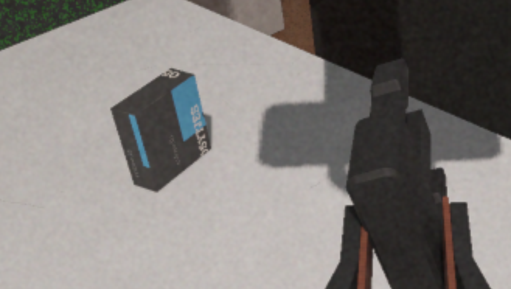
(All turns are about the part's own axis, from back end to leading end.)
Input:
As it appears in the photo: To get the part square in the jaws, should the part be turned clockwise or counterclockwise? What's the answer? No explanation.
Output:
Clockwise
